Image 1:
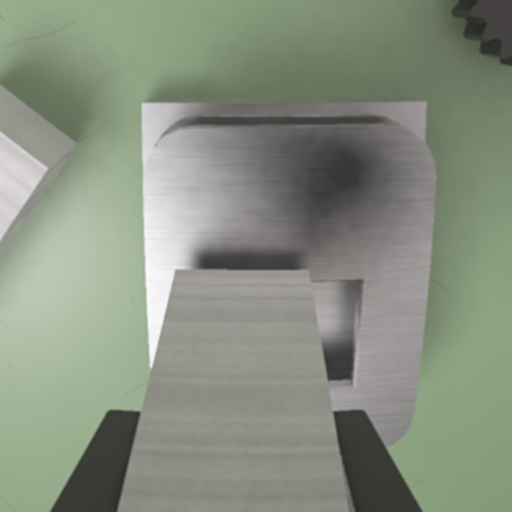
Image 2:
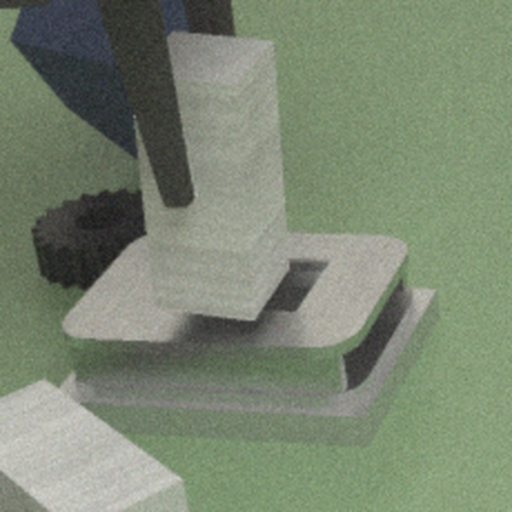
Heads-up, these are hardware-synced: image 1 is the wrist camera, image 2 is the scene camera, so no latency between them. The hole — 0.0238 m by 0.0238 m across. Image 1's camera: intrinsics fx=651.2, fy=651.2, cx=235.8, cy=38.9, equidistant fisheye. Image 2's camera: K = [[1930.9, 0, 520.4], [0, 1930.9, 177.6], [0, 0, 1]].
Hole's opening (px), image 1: (295, 339)
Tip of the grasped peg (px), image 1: (241, 325)
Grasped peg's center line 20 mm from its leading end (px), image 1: (239, 392)
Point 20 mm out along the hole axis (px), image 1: (305, 395)
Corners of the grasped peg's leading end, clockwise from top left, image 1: (175, 268), (308, 269), (303, 375), (179, 373)
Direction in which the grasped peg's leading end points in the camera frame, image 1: [0.02, -0.13, 0.99]
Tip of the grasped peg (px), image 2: (223, 288)
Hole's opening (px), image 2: (263, 283)
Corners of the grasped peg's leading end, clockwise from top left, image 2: (194, 257), (289, 268), (253, 321), (154, 308)
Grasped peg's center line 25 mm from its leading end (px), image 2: (214, 190)
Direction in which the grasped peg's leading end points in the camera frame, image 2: [0.00, 0.88, 0.47]
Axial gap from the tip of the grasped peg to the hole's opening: 4.1 mm
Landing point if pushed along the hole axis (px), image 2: (226, 303)
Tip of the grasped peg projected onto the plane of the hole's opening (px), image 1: (241, 315)
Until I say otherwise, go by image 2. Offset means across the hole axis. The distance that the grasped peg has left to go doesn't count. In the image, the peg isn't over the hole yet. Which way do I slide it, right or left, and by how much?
Right, 9.2 mm
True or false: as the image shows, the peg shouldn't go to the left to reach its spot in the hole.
True
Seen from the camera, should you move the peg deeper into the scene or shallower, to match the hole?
Deeper
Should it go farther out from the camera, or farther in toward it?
Farther out from the camera, 6.9 mm.
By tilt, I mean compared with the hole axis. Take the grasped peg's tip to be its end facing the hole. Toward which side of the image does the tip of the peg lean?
Left
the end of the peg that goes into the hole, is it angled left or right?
left
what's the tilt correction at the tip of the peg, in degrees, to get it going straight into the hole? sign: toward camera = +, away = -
+4°
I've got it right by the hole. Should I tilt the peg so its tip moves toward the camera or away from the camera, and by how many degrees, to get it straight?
Tip toward the camera, 4°
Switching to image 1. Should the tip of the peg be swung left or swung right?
It should be swung left.
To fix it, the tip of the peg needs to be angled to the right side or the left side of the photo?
It needs to be angled to the left side.
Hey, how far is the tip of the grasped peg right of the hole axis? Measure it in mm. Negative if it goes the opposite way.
-9.6
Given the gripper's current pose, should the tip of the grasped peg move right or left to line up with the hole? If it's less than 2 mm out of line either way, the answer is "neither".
Right
